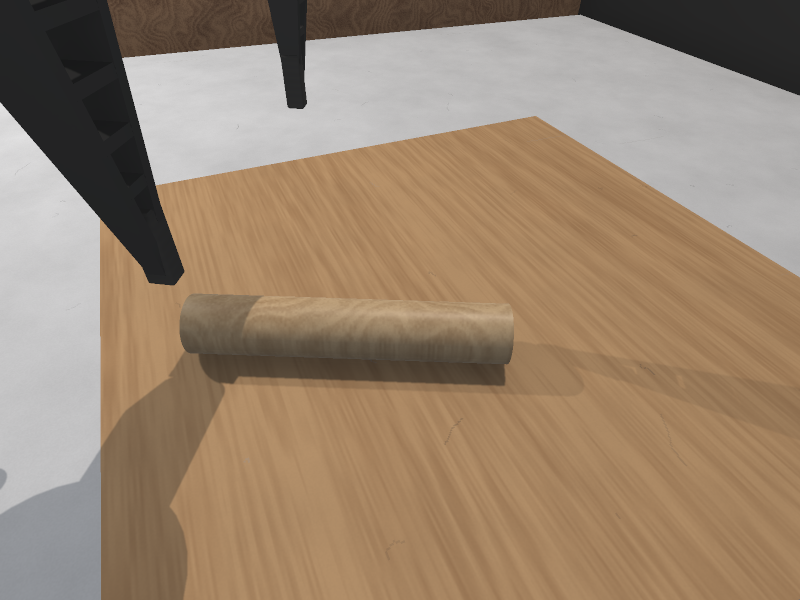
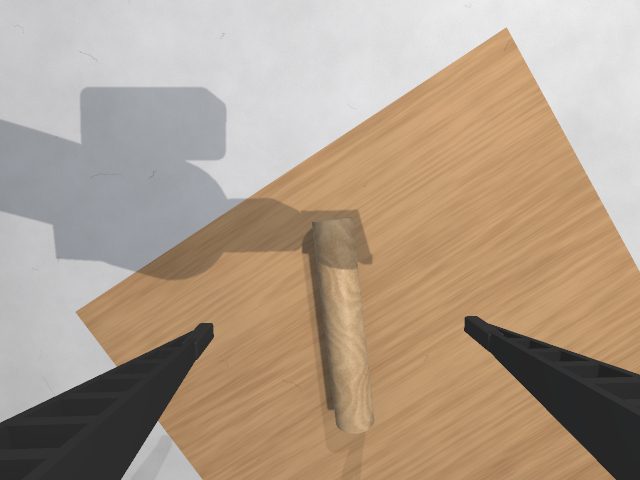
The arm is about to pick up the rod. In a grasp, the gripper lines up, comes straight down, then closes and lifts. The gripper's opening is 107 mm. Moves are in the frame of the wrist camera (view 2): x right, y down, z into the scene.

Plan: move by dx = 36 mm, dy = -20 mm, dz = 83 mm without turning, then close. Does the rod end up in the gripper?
Yes.

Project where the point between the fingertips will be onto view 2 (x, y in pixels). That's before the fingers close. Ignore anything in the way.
(385, 265)

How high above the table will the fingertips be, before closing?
9 mm
